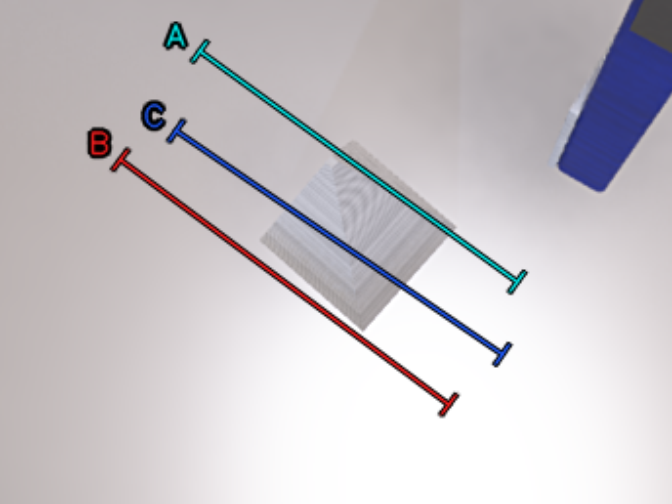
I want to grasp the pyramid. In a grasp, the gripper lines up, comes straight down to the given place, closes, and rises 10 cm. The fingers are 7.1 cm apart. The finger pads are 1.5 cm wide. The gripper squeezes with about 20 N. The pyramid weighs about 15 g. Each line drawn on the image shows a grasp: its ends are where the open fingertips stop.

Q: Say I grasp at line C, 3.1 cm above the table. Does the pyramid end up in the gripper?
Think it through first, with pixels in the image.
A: Open fingertips: (176, 130) and (502, 354)
Way in: clear.
The fingers overlap it by 2.4 cm from their tips.
Width at the pads: 1.3 cm
Once gripped, the pads press on it about 15° from head-on.
Weight: about 15 g
Center of mass: (352, 218), 0.3 cm horizontally from the middle of where it's gripped
The pads can hold that.
Answer: Yes.
